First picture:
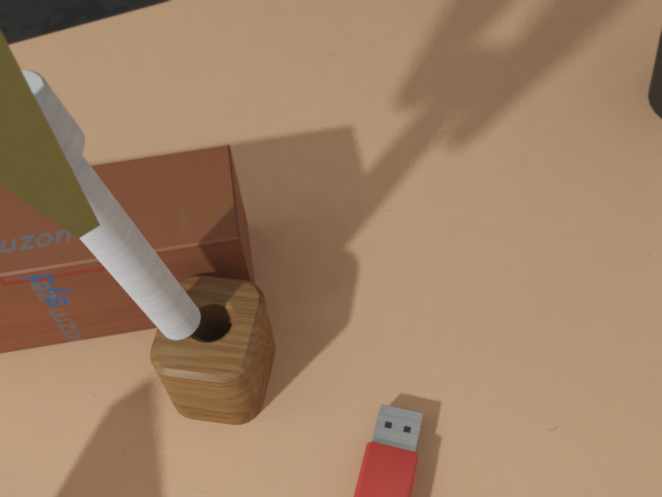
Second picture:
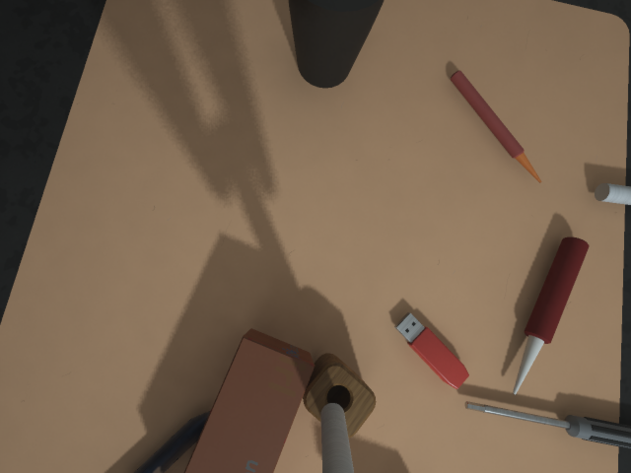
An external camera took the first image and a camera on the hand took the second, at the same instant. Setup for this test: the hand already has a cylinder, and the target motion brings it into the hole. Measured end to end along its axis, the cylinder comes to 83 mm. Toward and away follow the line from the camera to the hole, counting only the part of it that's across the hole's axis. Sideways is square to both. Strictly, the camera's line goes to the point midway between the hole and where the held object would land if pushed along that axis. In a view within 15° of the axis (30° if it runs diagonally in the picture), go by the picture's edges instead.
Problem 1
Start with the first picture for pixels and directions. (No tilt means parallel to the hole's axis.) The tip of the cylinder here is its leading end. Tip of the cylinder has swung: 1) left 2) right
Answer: 2

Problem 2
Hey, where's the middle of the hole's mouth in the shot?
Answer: (210, 320)

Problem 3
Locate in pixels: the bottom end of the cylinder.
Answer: (180, 321)

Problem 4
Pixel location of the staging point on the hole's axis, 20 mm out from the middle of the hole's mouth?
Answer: (195, 279)

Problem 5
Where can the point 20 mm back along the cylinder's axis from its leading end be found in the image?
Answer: (149, 282)

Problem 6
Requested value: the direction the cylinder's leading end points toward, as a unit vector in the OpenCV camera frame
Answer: [0.23, 0.56, 0.80]

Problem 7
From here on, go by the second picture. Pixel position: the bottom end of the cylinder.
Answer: (332, 414)

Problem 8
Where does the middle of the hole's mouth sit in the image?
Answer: (339, 398)

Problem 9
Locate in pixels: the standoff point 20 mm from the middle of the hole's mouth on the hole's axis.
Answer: (345, 411)

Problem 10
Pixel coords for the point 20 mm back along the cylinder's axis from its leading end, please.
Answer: (334, 438)

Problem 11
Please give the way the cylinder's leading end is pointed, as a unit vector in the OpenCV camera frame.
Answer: [0.00, 0.00, 1.00]

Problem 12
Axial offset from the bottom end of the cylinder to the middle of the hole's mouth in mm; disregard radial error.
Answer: 1.2 mm

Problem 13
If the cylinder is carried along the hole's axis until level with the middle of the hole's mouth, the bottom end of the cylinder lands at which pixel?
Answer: (332, 413)

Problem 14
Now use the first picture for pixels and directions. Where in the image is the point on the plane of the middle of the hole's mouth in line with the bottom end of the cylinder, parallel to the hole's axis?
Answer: (181, 323)

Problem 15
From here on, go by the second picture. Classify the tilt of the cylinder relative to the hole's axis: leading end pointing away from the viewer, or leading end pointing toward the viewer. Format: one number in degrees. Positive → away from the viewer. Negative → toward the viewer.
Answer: -7

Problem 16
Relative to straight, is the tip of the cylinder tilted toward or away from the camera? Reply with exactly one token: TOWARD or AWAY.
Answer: TOWARD

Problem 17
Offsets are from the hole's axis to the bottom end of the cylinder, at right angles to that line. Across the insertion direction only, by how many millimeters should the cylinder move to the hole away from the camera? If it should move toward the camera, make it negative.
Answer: -5.0 mm

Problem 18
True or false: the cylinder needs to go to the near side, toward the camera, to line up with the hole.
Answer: True
